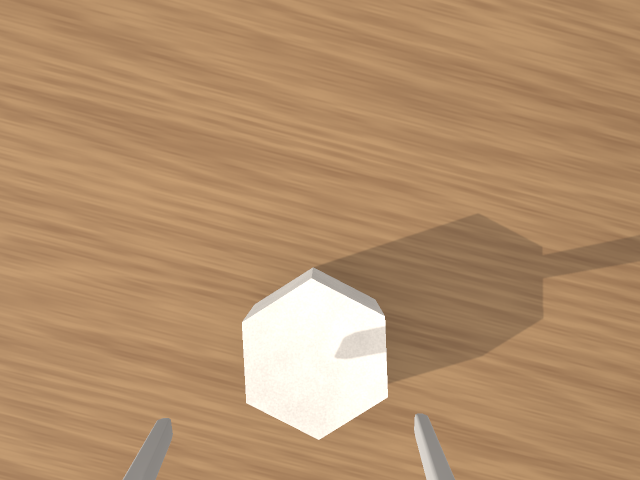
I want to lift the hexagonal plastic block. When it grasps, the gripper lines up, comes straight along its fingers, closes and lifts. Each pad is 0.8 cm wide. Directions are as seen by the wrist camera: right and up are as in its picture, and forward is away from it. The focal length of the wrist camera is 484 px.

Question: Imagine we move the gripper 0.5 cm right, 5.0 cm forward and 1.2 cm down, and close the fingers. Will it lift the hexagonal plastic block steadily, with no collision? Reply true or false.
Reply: false

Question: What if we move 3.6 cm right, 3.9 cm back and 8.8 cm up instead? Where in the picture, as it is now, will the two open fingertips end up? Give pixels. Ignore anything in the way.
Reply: (283, 90) and (616, 83)

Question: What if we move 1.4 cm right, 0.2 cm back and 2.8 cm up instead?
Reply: (216, 333) and (463, 329)

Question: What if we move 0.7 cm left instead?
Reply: (147, 426) and (390, 422)

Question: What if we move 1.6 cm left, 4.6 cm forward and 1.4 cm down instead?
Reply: (166, 418) and (349, 415)

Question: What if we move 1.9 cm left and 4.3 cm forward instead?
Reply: (157, 383) and (343, 380)

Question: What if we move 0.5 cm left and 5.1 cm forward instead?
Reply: (199, 377) and (378, 374)

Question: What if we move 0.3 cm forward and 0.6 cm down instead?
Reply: (174, 444) and (412, 440)

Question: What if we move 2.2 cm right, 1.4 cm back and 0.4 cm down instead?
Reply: (238, 461) and (507, 457)
